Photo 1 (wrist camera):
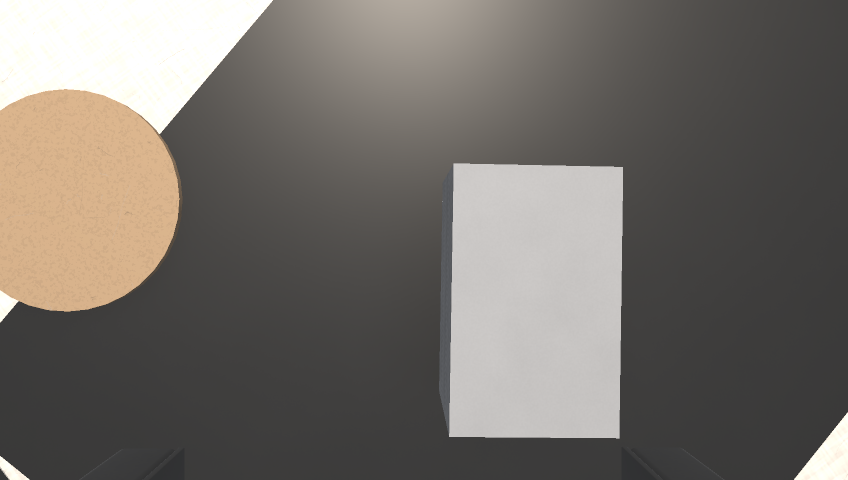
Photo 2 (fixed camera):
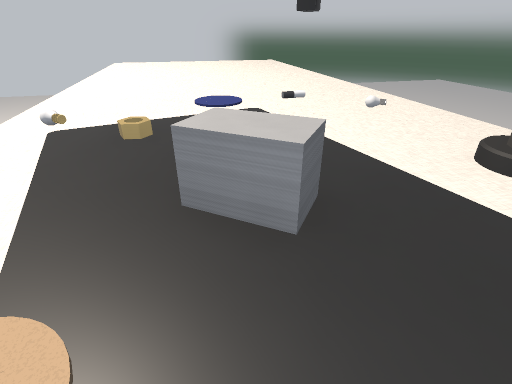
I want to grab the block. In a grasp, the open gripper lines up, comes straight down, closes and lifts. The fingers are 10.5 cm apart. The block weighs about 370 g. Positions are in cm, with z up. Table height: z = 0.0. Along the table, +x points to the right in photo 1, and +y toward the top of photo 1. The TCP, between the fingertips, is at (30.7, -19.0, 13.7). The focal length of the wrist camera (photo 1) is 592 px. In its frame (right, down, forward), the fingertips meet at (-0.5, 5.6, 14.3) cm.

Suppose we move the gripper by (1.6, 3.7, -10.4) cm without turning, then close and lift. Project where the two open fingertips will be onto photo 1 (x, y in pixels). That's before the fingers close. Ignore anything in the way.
(316, 285) and (568, 286)

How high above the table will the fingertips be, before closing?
3.3 cm

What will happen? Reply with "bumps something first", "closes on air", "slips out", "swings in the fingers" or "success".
bumps something first

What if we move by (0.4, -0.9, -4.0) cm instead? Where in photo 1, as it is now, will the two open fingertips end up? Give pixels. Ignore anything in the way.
(247, 449) and (587, 449)

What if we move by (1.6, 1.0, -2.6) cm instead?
(276, 399) and (641, 400)
